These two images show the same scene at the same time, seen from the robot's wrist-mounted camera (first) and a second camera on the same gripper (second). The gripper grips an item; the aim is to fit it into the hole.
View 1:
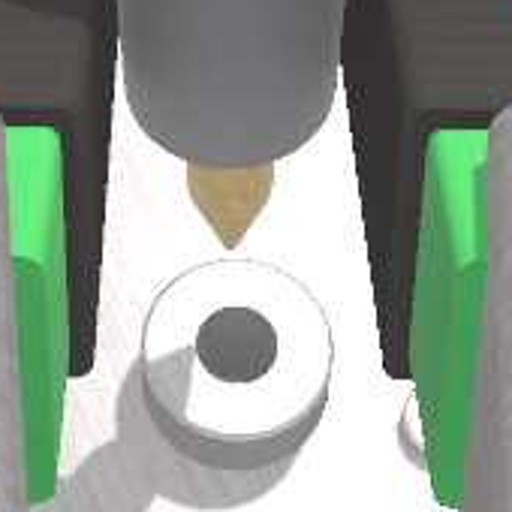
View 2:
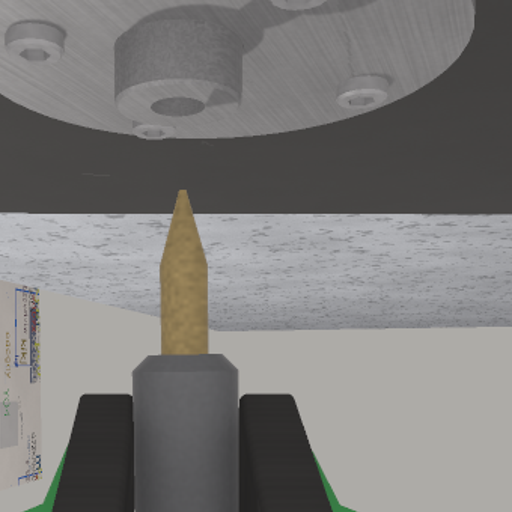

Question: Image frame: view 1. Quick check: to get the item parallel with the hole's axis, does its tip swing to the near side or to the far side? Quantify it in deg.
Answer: 1.3 deg to the far side
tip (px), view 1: (230, 245)
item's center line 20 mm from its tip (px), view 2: (184, 355)
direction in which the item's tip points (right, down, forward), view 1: [0.04, 0.63, 0.78]
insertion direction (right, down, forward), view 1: [0.02, 0.61, 0.79]
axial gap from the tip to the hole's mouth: 0.84 cm
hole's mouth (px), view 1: (237, 344)
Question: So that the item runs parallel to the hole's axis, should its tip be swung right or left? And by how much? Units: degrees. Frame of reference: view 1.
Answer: 1.2 deg left
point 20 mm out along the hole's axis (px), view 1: (244, 218)
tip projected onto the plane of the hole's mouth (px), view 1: (227, 296)
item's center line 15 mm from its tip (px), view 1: (230, 135)
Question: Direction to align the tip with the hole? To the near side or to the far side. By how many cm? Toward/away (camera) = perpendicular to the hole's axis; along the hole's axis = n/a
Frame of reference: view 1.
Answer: 0.39 cm to the near side
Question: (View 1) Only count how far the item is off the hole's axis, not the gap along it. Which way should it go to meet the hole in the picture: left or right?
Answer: Right
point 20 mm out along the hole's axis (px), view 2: (177, 283)
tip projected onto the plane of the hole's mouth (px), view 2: (183, 118)
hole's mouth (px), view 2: (177, 107)
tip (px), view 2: (182, 190)
